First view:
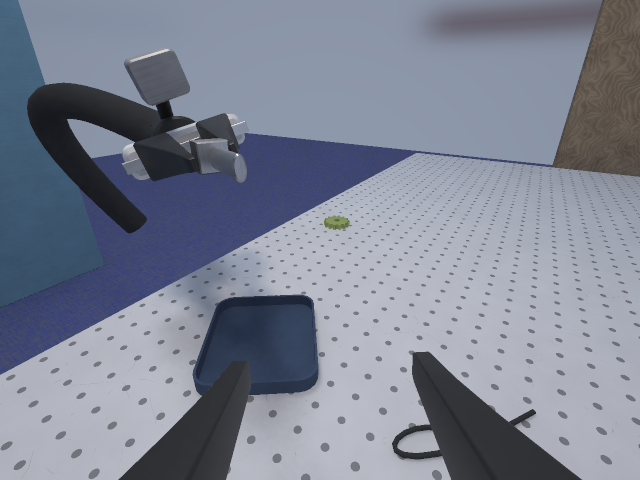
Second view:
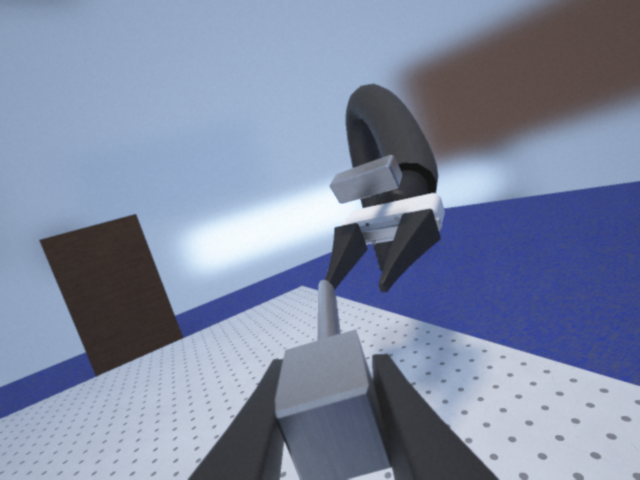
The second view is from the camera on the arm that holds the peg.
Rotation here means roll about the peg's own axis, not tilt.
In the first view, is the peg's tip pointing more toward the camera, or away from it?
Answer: toward
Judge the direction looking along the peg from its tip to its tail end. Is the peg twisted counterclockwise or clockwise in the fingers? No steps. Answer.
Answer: clockwise
